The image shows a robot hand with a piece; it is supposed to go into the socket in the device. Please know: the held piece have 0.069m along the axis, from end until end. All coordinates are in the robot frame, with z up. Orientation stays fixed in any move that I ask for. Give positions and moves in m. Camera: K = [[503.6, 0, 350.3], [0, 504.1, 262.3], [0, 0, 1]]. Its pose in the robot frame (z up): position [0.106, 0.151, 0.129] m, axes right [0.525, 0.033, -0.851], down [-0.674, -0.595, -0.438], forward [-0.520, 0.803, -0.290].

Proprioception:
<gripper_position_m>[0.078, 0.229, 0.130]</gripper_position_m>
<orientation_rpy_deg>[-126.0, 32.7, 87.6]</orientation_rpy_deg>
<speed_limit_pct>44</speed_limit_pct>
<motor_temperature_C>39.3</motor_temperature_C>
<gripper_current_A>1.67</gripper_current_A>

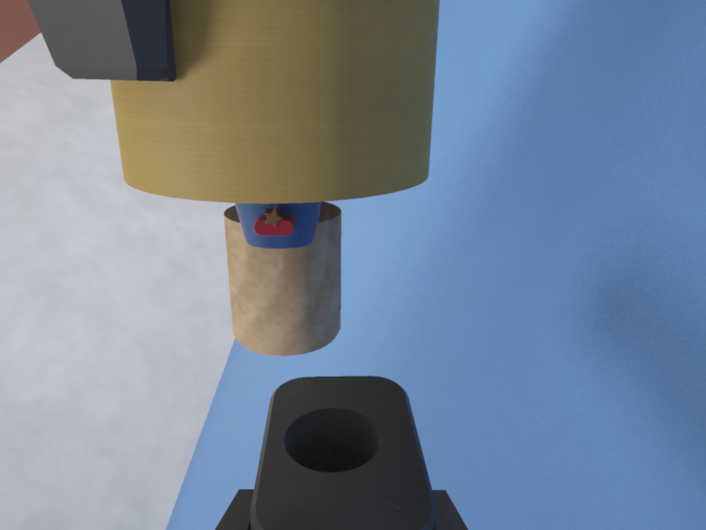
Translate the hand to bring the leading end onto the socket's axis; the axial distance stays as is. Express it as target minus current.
[0.003, 0.006, -0.007]
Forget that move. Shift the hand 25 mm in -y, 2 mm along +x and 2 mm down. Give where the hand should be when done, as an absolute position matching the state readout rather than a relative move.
[0.080, 0.204, 0.128]
